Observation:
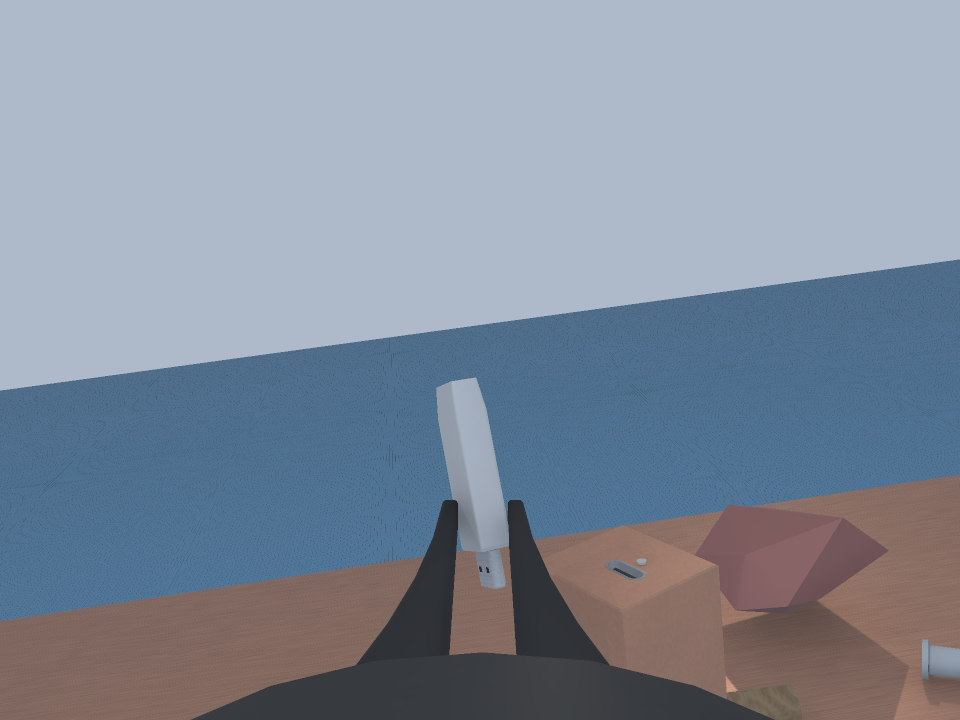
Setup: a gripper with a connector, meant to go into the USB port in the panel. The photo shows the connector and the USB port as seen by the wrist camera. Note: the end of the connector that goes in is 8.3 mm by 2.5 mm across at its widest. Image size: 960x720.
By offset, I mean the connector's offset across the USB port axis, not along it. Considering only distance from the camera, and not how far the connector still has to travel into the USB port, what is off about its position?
It is too close to the camera
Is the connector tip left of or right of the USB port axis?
left
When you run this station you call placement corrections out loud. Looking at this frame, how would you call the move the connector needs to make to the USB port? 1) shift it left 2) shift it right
2
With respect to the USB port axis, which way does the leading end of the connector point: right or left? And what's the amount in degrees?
5° right
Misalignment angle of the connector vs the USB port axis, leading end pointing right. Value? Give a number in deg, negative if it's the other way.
5
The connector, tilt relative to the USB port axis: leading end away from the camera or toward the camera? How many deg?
19° toward
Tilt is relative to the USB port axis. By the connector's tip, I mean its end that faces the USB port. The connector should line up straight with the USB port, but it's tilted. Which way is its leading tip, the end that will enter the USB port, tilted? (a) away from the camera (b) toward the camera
b
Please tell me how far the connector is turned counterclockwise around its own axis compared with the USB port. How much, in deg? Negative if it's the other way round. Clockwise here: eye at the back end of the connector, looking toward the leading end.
-9
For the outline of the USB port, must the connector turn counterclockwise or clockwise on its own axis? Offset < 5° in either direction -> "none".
counterclockwise
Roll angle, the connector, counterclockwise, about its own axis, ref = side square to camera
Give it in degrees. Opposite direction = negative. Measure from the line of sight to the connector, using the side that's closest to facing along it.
20
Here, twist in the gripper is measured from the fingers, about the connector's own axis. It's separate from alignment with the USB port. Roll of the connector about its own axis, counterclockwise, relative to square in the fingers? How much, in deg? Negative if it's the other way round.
21
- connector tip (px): [493, 586]
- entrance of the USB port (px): [625, 570]
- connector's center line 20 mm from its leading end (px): [473, 477]
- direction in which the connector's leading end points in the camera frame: [0.19, 0.98, -0.09]
